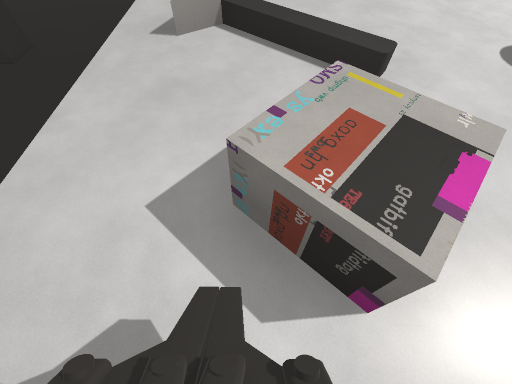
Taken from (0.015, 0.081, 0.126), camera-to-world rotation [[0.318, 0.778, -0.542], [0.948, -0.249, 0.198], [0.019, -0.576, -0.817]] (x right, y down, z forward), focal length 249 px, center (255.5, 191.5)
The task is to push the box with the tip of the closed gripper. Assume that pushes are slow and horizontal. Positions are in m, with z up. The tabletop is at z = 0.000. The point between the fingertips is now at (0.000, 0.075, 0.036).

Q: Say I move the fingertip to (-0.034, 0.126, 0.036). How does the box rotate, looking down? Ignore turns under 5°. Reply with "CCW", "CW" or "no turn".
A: no turn

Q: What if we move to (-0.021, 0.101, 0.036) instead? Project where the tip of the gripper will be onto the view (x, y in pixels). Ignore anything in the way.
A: (272, 239)

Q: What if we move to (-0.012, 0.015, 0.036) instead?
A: (17, 349)

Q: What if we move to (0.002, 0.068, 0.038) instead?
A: (198, 332)

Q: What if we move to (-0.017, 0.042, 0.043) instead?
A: (99, 295)

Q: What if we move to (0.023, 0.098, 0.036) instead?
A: (315, 374)

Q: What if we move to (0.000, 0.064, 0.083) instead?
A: (123, 295)

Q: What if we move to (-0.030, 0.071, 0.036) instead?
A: (191, 242)

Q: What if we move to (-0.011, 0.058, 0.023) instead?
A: (170, 310)
